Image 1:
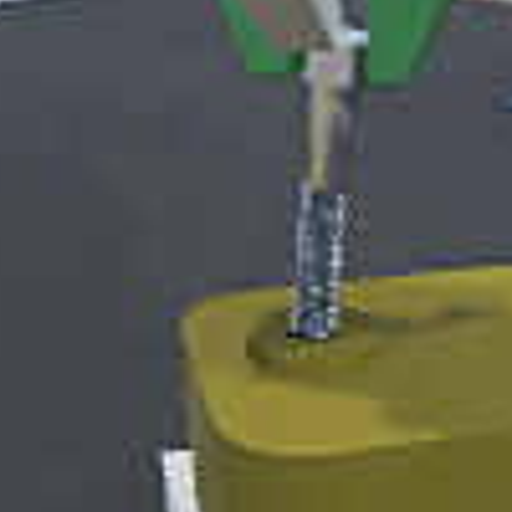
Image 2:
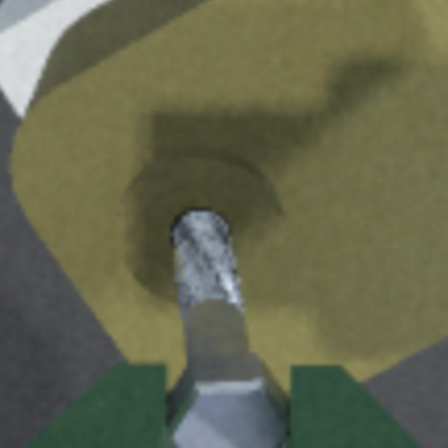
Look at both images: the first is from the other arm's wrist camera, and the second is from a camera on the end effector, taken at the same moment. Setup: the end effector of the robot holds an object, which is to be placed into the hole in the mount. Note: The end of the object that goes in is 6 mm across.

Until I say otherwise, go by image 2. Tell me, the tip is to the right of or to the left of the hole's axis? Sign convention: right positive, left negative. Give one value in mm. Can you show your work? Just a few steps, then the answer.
Tip at [200, 235], hole at [200, 234]
Gap along the axis ≈ 0.4 mm
Pushed straight in, it lands at [200, 233]
Its miss has a component of 0.6 px right
Scale that way ≈ 9.49 px/mm
Offset = 0.6 / 9.49 = 0.1 mm
=> 0.1
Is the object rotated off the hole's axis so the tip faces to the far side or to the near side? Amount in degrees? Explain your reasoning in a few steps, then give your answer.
If it were straight, the object would be seen about 26° from end-on
It's seen about 26° from end-on
Its rear end leans 26 - 26 = 0°
=> 0 deg
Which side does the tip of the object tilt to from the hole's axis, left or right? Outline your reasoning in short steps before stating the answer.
Tip at [200, 235]
30 mm back along its center line: [222, 381]
If it were straight, that would be at [190, 382]
The difference has a component of 31.7 px right
At about 11.61 px/mm, that's 31.7 / 11.61 = 2.7 mm
Its rear end leans asin(2.7 / 30) = 5° that way, so its tip points left
=> Left
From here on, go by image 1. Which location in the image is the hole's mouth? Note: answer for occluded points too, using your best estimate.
[313, 330]
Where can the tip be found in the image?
[314, 327]
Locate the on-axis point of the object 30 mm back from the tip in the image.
[334, 103]
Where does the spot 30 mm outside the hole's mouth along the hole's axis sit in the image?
[311, 104]
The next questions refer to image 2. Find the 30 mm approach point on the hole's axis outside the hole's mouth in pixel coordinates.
[189, 381]
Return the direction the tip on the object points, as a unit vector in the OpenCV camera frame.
[-0.04, -0.20, 0.98]
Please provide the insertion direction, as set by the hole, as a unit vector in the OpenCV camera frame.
[0.05, -0.21, 0.98]
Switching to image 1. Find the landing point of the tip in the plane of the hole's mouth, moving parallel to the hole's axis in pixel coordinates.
[314, 330]
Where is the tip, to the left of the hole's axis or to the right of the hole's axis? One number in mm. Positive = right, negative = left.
0.1
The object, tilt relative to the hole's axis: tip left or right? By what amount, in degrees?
Left, 5 deg
